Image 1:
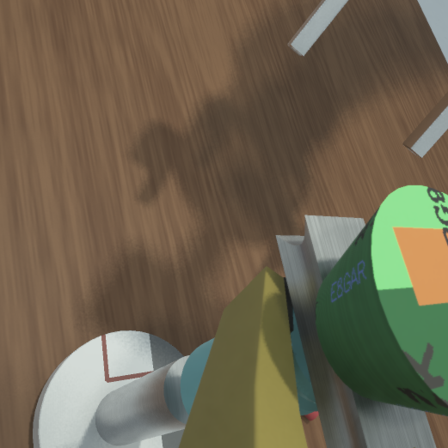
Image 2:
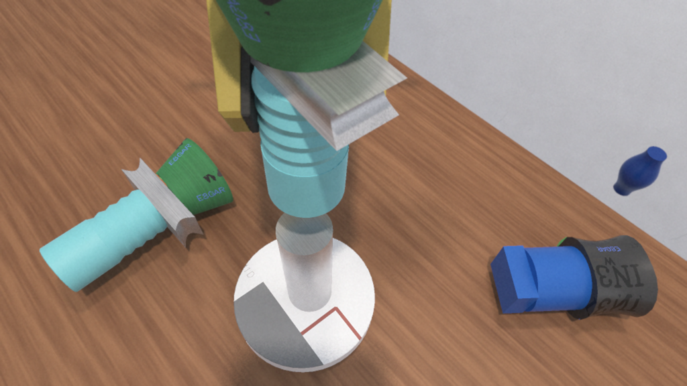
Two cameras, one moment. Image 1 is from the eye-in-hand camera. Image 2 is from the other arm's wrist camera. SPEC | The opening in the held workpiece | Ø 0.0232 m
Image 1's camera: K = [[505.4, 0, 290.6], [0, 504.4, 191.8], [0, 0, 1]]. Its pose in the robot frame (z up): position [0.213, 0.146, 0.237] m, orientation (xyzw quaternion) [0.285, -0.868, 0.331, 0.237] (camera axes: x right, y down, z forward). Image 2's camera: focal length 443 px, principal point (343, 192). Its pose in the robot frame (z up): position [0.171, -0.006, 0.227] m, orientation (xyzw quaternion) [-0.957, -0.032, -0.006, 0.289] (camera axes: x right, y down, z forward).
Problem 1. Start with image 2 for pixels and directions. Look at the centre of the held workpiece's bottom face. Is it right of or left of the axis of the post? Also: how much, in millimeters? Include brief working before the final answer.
Leading end at (306, 185), post at (304, 229)
Gap along the axis ≈ 24.0 mm
Pushed straight on, it lands at (309, 219)
Its miss has a component of 5.4 px right
Scale that way ≈ 2.54 px/mm
Offset = 5.4 / 2.54 = 2.1 mm
=> 2.1 mm right
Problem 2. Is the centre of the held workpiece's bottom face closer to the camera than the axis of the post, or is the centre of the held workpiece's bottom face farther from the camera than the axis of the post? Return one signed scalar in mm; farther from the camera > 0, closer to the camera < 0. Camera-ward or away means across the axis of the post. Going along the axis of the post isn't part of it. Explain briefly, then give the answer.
Image 2: leading end at (306, 185), post at (304, 229)
Image 1: leading end at (222, 386), post at (194, 389)
Let g be the gap along the axis, d the offset away from image 2's camera, and s the offset to the right in image 2
s ≈ 2.1 mm
In image 2 it looks 15.4 mm out along the axis: 0.49 g + 0.87 d - 0.01 s = 15.4
In image 1 it looks 7.7 mm out along the axis: 0.48 g - 0.56 d - 0.67 s = 7.7
Solving: g = 23.9 mm, d = 4.2 mm
=> 4.2
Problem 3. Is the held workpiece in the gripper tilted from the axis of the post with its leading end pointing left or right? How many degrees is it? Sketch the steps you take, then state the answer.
Leading end at (306, 185)
50 mm back along its center line: (302, 75)
If it were straight, that would be at (298, 75)
The difference has a component of 4.1 px right
At about 3.88 px/mm, that's 4.1 / 3.88 = 1.1 mm
Its tail end leans asin(1.1 / 50) = 1° that way, so its leading end points left
=> 1 degree left
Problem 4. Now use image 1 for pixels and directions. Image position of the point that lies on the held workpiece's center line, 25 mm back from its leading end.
(268, 367)
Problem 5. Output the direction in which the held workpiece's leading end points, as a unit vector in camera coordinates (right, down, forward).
[-0.58, 0.45, 0.68]
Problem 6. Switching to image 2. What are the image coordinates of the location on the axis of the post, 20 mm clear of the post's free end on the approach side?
(301, 201)
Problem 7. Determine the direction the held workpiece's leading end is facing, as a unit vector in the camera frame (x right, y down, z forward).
[-0.05, 0.55, 0.83]
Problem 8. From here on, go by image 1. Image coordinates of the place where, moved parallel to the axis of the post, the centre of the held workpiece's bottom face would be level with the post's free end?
(184, 399)
